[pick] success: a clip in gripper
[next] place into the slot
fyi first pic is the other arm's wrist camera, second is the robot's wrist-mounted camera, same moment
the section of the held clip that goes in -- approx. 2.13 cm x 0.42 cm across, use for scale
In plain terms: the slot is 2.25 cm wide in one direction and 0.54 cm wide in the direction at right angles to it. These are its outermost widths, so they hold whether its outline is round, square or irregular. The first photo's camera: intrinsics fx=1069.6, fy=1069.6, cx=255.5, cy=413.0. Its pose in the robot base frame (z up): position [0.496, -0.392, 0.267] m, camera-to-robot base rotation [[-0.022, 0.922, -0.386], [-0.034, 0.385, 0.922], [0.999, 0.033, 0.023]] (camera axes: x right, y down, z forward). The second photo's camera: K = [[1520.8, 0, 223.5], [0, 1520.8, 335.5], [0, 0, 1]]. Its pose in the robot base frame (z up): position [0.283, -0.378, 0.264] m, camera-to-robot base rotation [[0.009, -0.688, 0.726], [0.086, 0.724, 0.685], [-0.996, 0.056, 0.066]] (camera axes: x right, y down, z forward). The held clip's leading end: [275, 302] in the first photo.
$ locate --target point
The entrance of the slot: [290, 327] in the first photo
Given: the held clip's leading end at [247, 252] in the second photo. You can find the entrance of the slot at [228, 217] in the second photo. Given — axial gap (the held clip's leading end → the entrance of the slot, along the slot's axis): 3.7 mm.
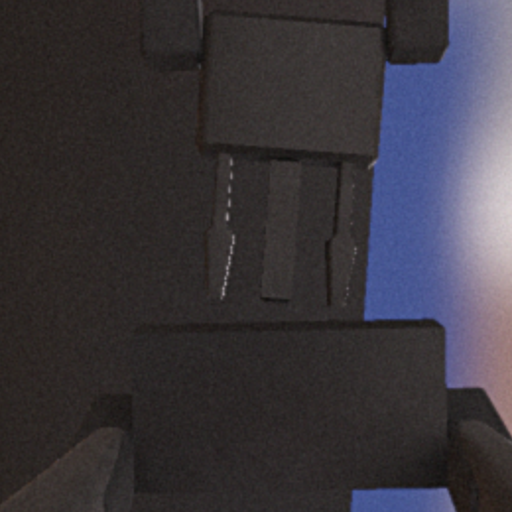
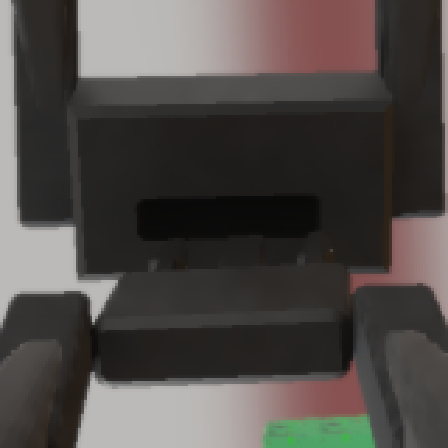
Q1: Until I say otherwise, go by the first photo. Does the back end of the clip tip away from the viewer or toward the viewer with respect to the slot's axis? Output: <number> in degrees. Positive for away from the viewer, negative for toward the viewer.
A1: -2

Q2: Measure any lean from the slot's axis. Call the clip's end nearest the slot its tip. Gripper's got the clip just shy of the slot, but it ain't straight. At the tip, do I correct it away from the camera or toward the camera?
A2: Toward

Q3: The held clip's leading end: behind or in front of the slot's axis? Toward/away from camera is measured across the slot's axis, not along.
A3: Behind

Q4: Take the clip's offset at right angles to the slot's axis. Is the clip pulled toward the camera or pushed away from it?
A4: pushed

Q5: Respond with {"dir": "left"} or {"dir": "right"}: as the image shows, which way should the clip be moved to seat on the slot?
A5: {"dir": "right"}

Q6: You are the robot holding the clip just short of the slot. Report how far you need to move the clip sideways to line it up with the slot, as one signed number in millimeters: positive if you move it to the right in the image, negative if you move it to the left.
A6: +2.1 mm

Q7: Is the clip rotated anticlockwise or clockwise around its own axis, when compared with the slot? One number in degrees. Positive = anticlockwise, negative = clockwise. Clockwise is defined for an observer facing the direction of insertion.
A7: +3

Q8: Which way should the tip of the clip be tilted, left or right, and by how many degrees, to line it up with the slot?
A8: Right, 5 degrees

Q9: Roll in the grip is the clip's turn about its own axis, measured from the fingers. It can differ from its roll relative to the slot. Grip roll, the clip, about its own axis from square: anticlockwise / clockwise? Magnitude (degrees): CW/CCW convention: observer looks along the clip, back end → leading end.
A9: Anticlockwise, 3°

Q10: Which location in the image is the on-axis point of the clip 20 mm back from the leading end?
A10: [285, 158]

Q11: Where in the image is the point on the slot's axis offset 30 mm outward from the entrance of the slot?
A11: [286, 107]

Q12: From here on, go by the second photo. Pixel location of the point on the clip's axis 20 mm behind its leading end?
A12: [234, 298]

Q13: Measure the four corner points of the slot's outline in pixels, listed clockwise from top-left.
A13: [135, 198], [321, 194], [321, 236], [137, 241]

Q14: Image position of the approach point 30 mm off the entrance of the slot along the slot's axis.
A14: [232, 293]

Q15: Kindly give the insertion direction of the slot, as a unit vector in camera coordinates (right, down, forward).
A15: [-0.01, -0.33, 0.94]

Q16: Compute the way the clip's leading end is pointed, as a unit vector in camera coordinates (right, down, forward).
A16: [0.09, -0.30, 0.95]

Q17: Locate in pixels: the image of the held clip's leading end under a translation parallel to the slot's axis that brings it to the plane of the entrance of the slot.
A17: [246, 243]

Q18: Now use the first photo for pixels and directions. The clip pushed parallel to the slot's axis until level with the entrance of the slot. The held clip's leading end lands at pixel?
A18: [275, 328]
